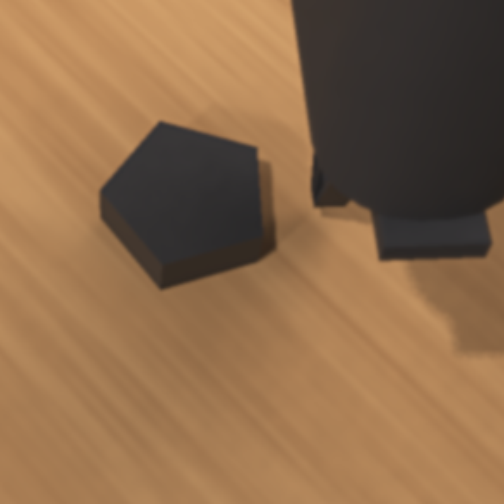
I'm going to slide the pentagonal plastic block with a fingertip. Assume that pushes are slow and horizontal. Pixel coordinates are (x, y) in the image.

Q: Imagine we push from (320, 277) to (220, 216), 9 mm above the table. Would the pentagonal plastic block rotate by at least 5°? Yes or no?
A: No
